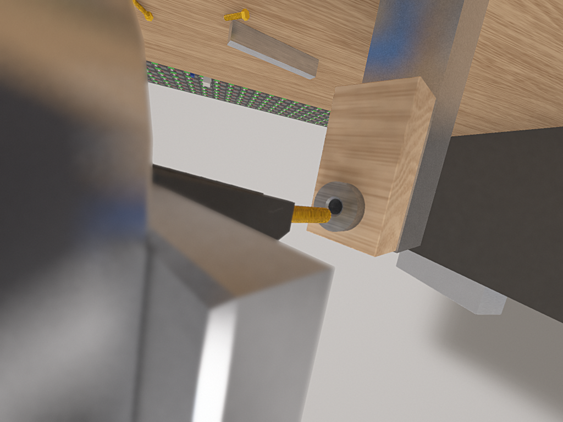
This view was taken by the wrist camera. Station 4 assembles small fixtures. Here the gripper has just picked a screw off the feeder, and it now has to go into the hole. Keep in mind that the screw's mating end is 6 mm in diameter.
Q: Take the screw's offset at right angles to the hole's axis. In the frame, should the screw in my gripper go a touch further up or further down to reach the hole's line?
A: up
